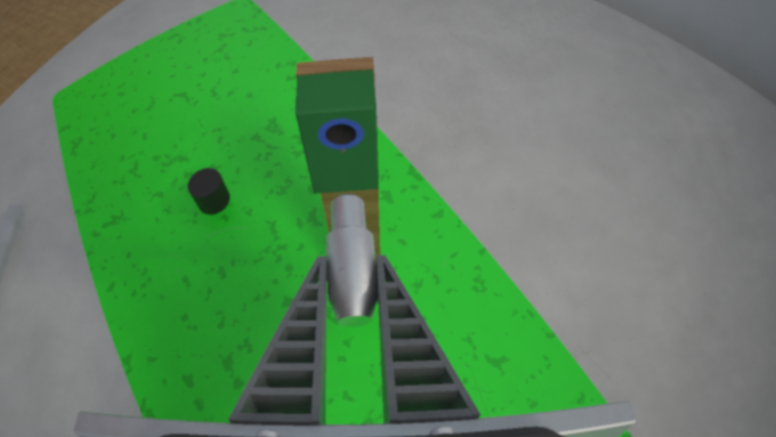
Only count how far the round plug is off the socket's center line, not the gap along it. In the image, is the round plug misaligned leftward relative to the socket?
No
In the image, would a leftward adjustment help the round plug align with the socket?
Yes
